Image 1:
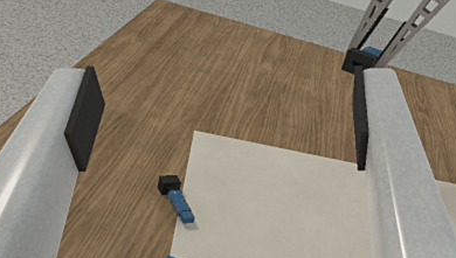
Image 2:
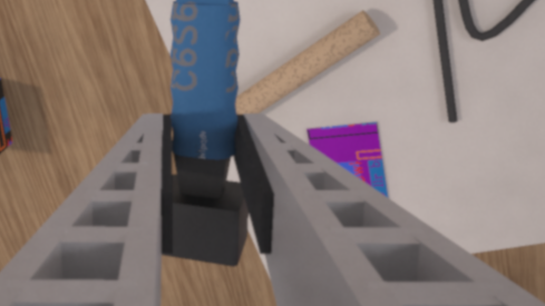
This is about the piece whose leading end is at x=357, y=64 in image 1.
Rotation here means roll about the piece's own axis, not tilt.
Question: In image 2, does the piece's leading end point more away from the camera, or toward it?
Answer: away
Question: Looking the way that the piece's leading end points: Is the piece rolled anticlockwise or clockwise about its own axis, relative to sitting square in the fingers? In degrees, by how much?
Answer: 16 deg clockwise
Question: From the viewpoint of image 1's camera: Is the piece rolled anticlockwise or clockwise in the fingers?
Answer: anticlockwise
